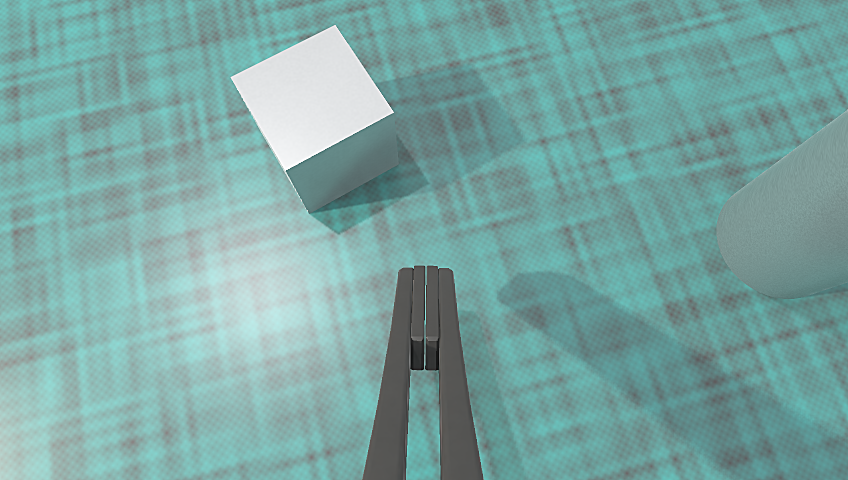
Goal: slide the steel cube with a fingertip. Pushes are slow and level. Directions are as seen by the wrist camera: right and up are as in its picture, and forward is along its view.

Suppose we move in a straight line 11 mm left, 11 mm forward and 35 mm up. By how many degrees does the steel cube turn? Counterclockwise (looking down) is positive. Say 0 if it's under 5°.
19

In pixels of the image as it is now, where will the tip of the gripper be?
[376, 118]

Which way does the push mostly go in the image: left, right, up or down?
up

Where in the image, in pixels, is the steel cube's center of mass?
[321, 124]

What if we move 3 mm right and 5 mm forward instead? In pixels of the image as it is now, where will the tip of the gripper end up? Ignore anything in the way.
[439, 278]

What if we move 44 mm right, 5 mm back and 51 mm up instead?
[655, 17]

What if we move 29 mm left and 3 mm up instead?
[284, 265]
